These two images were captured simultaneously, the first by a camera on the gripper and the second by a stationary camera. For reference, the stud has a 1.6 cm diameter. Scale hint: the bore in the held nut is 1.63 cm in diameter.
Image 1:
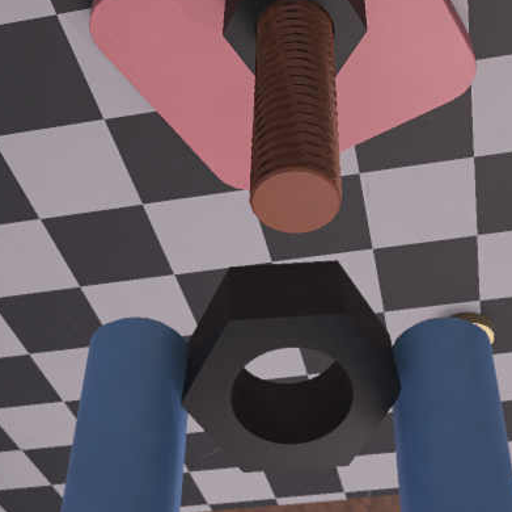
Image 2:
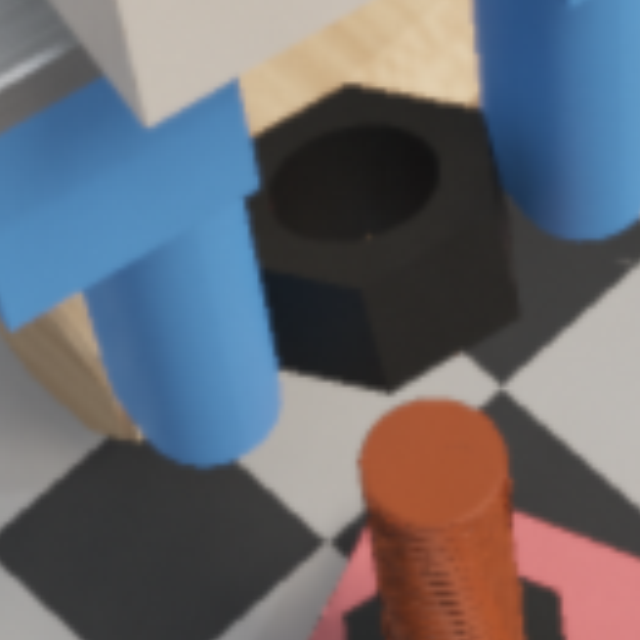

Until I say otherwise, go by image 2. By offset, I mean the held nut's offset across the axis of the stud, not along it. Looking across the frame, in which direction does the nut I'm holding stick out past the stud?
To the left.
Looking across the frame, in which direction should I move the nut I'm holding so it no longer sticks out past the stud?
To the right.
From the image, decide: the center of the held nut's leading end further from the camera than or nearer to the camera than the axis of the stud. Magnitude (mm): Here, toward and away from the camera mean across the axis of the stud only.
Further, 2.2 mm
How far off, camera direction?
2.2 mm too far from the camera.
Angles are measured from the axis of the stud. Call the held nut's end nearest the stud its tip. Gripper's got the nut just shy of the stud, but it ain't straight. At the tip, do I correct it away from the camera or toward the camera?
Away
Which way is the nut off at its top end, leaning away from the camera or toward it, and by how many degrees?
Away from the camera, 18°
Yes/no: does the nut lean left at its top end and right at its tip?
yes
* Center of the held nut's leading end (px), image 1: (287, 338)
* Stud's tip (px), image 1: (295, 203)
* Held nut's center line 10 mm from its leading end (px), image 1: (290, 381)
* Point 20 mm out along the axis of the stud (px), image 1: (296, 294)
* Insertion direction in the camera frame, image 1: [0.00, -0.78, 0.62]
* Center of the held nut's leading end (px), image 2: (383, 291)
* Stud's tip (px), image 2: (432, 460)
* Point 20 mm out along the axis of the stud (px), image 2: (419, 364)
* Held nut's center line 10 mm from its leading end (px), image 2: (361, 212)
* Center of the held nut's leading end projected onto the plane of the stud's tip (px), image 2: (405, 445)
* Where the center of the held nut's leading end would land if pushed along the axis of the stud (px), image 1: (288, 190)
